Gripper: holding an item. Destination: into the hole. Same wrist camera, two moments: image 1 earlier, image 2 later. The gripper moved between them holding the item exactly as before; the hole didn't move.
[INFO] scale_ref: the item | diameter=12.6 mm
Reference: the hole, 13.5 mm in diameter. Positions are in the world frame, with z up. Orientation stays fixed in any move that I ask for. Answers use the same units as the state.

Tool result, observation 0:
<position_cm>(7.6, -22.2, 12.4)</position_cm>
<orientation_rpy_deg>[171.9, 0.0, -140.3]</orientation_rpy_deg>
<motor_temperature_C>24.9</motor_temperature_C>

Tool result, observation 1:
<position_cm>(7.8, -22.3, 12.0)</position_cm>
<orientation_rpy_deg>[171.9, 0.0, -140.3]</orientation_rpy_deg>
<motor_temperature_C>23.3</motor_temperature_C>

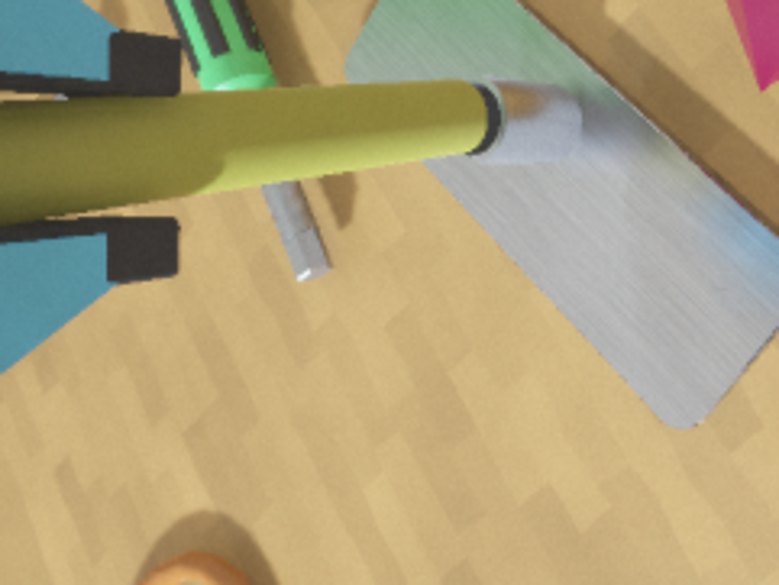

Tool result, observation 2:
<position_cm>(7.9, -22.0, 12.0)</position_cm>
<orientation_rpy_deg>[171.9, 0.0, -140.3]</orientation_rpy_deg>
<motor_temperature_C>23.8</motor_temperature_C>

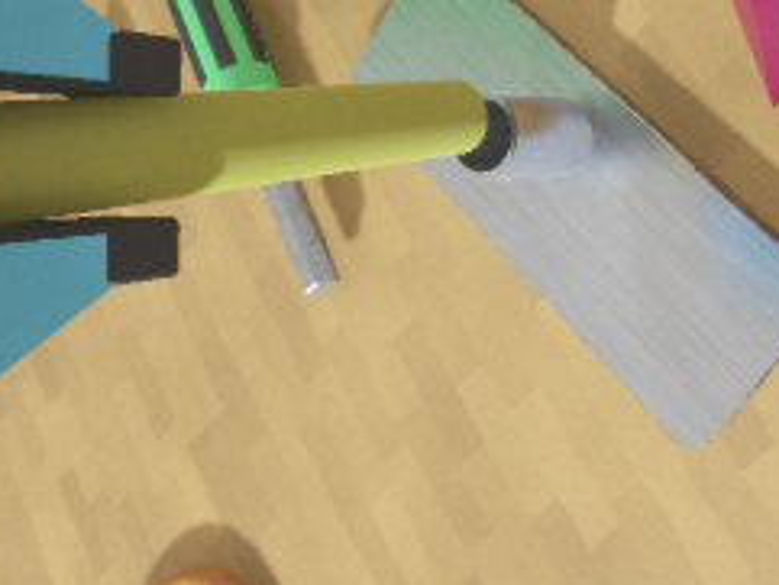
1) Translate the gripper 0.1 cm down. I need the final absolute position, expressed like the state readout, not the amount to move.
(7.9, -22.0, 11.9)
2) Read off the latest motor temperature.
23.8 C
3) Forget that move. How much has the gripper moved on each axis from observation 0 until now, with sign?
(0.3, 0.2, -0.4)
